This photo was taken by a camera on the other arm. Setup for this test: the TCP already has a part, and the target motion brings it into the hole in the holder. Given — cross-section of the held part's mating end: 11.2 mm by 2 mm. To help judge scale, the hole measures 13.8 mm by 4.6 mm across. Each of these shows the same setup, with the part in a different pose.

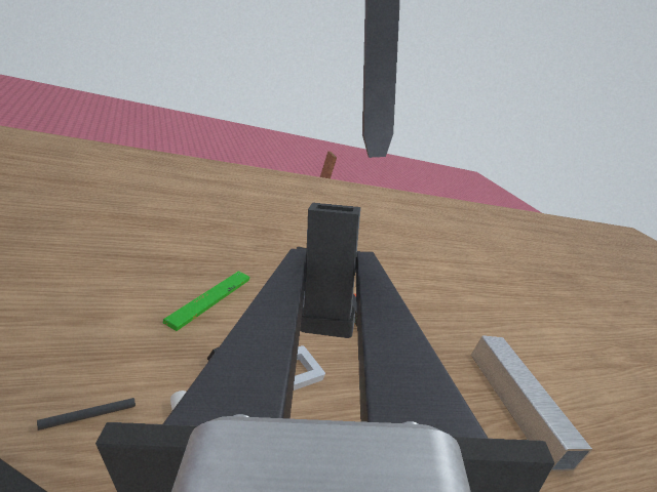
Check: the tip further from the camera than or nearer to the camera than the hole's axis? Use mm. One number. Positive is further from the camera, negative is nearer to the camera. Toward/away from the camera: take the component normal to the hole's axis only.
3.3
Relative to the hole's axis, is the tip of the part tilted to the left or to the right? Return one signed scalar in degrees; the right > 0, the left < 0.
3.5
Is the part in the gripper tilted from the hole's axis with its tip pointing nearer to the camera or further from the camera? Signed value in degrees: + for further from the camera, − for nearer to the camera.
-0.5
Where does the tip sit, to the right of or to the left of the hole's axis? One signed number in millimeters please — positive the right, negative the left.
14.0

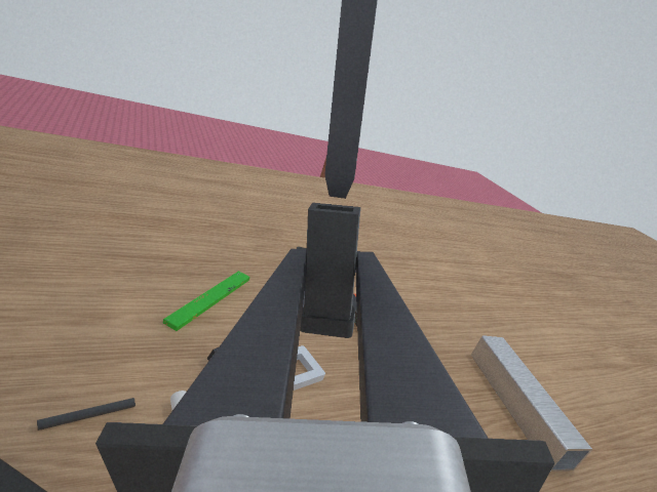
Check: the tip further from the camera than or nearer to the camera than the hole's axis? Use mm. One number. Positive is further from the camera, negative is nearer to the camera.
5.7
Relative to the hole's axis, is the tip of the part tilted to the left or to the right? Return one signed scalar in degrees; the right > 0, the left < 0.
-2.6
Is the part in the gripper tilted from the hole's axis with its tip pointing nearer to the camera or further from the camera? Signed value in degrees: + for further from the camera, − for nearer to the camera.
2.7
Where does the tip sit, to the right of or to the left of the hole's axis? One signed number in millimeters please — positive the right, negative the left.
0.7

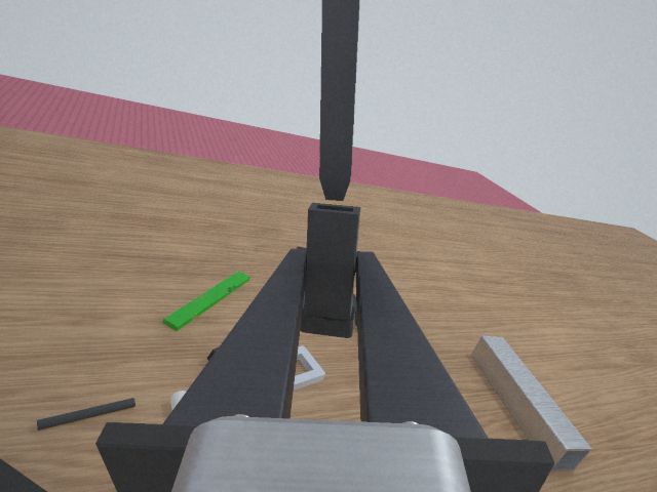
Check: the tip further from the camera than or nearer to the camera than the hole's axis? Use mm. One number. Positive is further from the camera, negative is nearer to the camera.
-2.7
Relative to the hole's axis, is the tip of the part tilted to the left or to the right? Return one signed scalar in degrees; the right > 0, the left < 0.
1.6
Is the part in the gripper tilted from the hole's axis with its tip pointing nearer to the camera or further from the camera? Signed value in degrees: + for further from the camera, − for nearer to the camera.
3.9
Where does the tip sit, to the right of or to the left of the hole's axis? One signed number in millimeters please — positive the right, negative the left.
-0.3

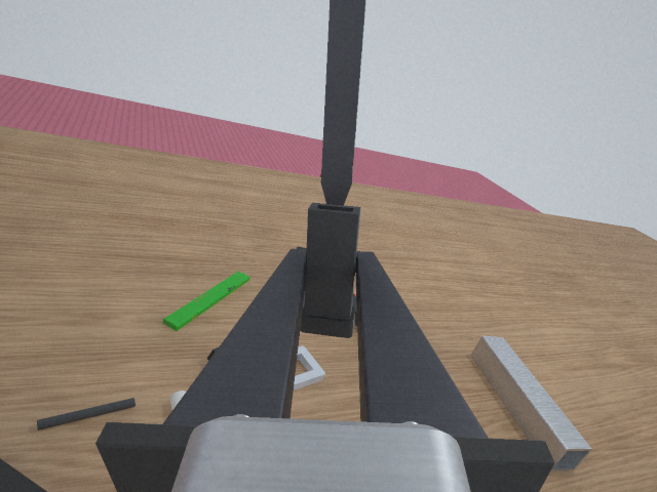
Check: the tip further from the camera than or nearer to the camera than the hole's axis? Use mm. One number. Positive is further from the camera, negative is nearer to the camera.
0.0
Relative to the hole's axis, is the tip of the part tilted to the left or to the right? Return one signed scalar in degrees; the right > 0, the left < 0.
0.0
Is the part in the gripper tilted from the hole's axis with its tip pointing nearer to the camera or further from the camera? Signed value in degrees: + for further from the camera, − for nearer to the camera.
0.0
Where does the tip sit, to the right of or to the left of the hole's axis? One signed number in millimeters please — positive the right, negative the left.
0.0

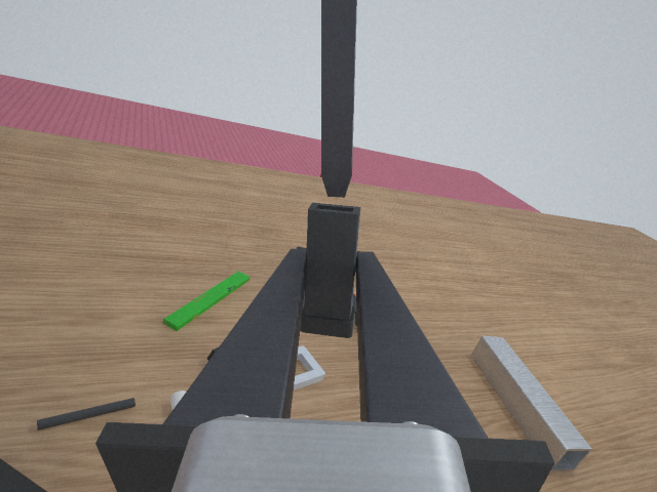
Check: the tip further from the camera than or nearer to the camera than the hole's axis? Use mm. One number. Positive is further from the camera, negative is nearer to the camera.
1.6
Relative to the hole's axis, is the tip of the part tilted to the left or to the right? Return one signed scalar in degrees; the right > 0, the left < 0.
2.7
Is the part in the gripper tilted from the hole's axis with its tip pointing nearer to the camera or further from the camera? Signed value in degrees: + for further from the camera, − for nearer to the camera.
0.3
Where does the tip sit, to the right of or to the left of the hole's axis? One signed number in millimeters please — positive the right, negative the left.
0.3

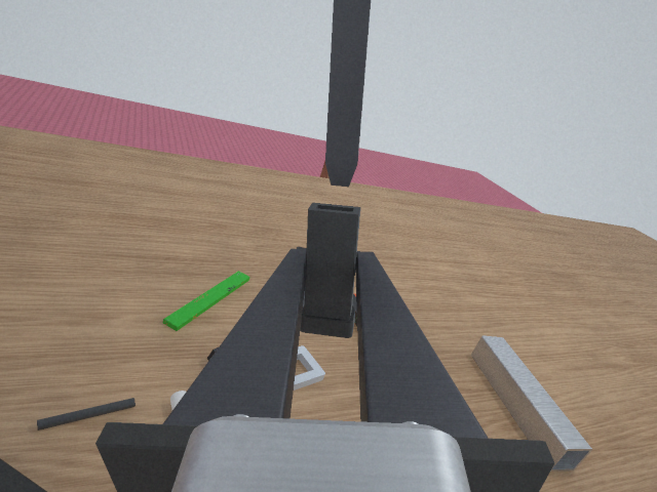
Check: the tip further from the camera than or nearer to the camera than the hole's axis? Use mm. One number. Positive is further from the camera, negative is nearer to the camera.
-5.0
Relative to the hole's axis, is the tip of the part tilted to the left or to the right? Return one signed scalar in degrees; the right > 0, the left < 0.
0.0
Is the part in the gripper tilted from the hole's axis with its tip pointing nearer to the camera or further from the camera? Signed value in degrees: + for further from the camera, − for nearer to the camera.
0.0
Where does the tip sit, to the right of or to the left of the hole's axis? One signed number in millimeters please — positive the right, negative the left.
1.3

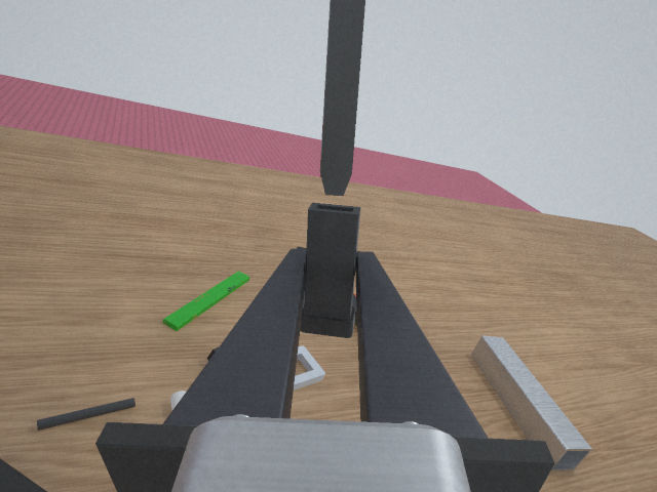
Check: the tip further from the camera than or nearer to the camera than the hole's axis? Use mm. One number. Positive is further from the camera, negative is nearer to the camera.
-5.5
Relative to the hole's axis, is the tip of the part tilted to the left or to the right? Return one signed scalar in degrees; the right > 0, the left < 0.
-0.4
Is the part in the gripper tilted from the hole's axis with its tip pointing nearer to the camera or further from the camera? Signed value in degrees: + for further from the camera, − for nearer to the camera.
-7.7
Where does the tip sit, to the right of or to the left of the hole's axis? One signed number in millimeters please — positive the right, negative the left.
-0.5

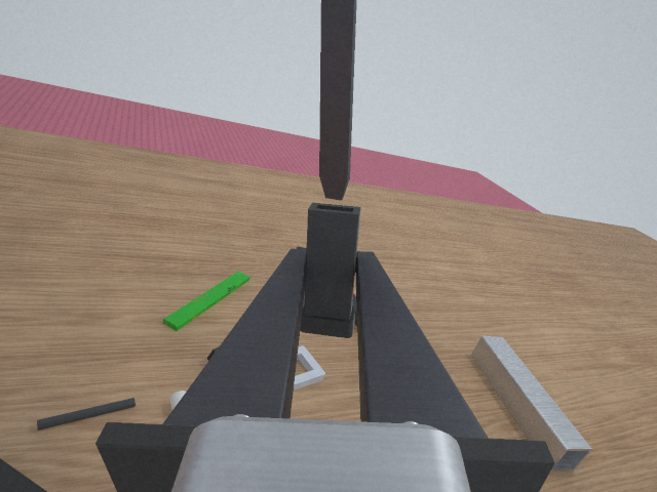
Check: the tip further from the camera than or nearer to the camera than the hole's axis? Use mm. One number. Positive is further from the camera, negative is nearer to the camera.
-4.6
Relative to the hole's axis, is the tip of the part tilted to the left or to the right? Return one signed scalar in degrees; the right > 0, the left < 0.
2.0
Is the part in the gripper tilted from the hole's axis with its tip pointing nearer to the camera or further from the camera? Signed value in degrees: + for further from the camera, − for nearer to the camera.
-0.2
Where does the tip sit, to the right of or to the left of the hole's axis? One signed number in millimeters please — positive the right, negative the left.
-0.6
